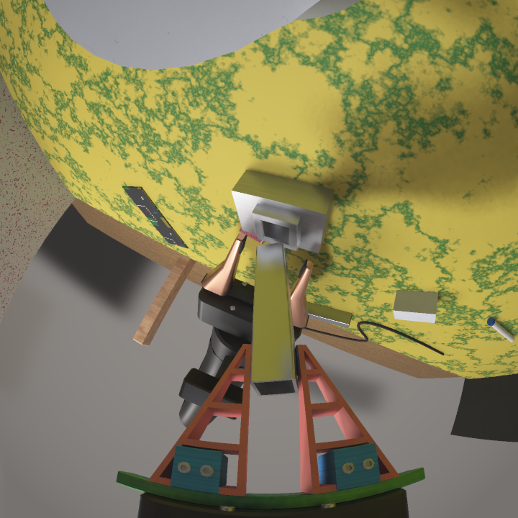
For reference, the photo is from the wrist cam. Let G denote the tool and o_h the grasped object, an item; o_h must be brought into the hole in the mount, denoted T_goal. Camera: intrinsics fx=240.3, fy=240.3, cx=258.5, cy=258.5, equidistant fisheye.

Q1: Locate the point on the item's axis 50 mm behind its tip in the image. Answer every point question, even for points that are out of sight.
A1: (273, 306)

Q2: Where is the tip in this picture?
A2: (272, 255)

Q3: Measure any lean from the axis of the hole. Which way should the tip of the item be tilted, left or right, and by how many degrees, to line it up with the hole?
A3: Right, 16 degrees

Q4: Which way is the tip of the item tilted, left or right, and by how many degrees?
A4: Left, 16 degrees

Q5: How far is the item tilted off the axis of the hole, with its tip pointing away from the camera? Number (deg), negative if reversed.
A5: +30

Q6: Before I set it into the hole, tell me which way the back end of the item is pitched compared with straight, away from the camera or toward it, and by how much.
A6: Toward the camera by 30°

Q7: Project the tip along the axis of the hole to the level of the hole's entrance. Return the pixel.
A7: (279, 238)

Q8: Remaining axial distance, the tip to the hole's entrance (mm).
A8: 16.2 mm

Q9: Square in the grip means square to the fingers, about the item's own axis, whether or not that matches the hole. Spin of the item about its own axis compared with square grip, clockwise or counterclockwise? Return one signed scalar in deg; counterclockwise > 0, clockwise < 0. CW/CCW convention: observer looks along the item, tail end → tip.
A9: +13

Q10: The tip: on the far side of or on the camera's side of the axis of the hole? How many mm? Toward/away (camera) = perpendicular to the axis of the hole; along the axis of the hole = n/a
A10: Far side, 4.1 mm

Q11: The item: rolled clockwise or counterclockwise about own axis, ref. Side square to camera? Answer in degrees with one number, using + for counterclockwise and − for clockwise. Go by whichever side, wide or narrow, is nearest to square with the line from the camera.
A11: +9

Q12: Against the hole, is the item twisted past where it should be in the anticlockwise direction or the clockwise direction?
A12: anticlockwise

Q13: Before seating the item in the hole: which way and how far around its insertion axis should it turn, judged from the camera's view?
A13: clockwise 11°

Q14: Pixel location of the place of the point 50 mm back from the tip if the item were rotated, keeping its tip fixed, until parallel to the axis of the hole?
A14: (243, 315)

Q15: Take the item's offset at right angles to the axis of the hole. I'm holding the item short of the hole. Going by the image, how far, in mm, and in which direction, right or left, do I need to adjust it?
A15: 4.9 mm, left

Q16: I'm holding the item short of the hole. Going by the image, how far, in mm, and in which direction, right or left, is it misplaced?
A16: 4.9 mm, right

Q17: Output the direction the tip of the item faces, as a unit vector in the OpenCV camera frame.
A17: [0.02, -0.61, 0.79]

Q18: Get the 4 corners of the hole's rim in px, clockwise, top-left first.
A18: (261, 220), (288, 228), (288, 244), (264, 236)

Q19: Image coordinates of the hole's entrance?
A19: (275, 232)

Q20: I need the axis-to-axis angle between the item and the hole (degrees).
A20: 33 degrees
